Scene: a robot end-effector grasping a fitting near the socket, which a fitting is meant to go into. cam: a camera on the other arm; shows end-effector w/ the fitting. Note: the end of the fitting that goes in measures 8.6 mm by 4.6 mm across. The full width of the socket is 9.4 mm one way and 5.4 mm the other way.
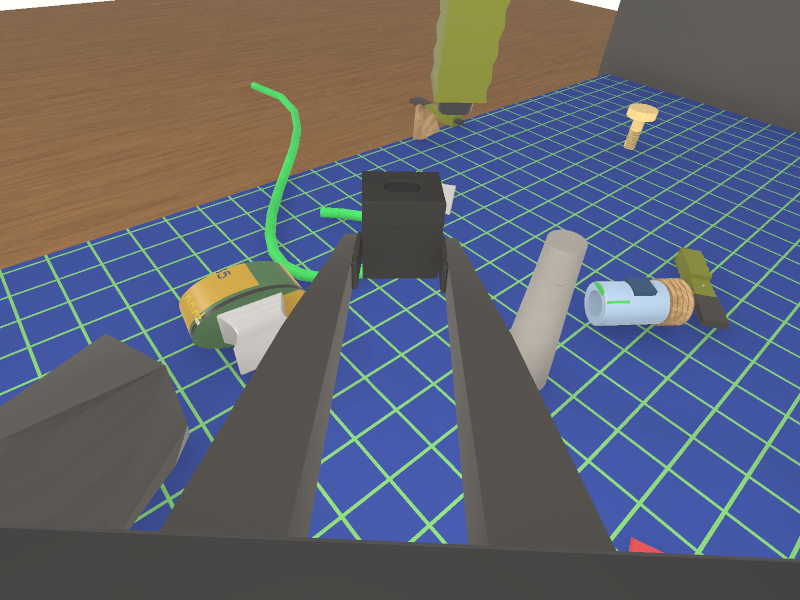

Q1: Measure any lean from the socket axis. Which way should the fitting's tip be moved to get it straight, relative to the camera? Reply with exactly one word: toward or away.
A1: toward
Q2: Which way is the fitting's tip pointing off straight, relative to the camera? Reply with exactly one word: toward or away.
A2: away
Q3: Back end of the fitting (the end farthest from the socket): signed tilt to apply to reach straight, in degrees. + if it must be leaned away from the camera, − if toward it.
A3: 18°
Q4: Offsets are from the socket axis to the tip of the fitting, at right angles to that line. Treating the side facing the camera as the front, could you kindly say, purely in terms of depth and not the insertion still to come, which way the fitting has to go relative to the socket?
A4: Toward the front
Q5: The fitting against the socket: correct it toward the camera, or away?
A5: toward the camera
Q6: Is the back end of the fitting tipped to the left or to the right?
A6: right
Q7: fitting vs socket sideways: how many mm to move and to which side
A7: 11 mm, left
